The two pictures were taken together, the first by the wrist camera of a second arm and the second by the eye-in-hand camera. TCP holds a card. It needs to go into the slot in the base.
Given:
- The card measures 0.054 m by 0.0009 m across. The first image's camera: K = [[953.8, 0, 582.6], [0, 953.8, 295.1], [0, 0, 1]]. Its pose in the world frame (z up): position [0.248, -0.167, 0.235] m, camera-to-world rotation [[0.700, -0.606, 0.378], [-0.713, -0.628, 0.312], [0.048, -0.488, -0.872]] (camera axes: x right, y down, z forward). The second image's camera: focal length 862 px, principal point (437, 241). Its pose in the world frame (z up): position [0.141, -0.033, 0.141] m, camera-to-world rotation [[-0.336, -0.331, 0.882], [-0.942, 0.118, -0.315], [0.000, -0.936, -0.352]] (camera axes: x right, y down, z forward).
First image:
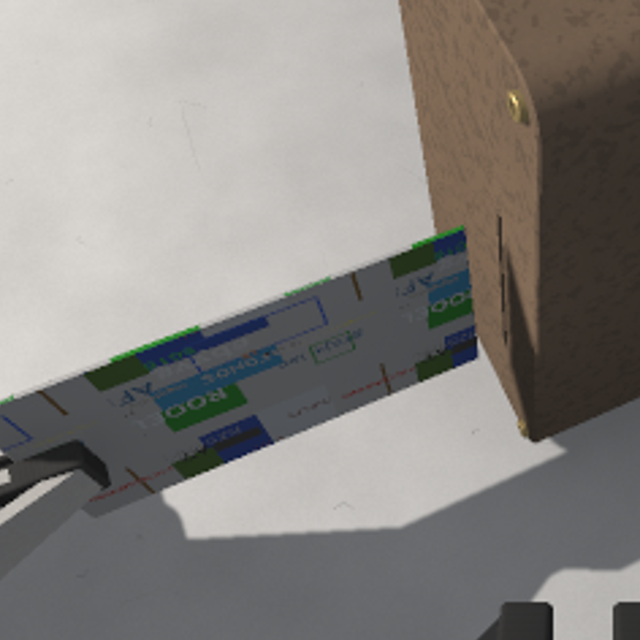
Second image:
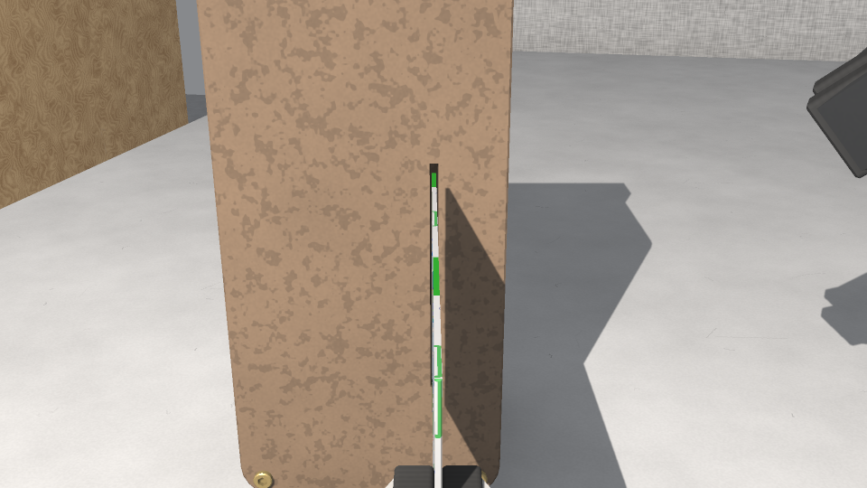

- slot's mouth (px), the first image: (502, 288)
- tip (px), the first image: (472, 299)
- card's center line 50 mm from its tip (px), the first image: (230, 396)
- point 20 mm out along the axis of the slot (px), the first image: (411, 324)
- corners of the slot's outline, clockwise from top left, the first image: (496, 211), (501, 219), (507, 349), (504, 342)
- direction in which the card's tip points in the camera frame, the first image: [0.89, -0.37, 0.26]
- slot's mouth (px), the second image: (434, 280)
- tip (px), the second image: (434, 291)
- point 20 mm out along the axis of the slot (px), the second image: (434, 319)
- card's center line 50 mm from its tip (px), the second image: (435, 414)
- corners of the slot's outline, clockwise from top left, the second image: (429, 165), (438, 165), (438, 384), (430, 384)
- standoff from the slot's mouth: 7 mm
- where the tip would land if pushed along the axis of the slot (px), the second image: (433, 279)
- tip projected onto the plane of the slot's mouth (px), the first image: (502, 287)
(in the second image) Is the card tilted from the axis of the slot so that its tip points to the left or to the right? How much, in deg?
left, 0.3°
